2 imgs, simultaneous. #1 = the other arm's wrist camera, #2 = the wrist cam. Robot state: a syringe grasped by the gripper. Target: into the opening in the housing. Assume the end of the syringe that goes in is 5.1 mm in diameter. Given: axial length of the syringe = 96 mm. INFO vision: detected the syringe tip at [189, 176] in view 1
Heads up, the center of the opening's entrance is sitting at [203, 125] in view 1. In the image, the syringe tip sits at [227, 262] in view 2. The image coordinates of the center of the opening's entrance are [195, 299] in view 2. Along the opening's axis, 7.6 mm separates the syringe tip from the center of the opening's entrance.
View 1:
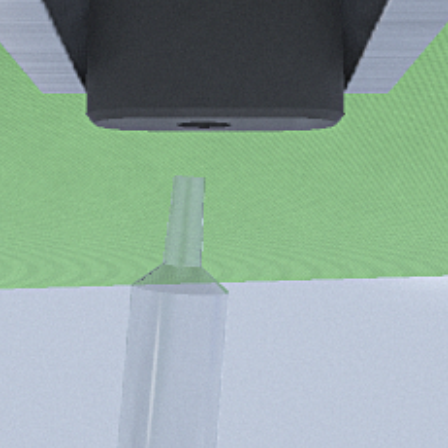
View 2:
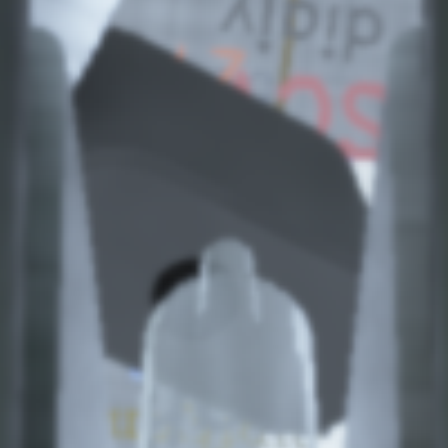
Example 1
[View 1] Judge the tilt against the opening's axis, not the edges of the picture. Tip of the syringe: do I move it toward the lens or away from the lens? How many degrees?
Away from the lens, 4°
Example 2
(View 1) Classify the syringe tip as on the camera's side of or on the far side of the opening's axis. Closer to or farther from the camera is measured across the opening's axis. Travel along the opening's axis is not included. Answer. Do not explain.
Camera's side
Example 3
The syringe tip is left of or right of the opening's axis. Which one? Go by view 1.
Left
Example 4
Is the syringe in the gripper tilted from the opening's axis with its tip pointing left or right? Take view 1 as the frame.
Right
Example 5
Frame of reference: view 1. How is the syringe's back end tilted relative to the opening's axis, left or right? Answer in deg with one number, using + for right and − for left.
-5
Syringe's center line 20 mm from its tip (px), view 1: [176, 331]
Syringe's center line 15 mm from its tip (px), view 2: [228, 352]
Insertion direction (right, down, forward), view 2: [-0.12, -0.62, 0.78]
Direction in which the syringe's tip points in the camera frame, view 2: [-0.02, -0.63, 0.77]
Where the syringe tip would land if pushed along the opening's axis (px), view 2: [218, 222]
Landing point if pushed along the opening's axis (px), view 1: [189, 119]
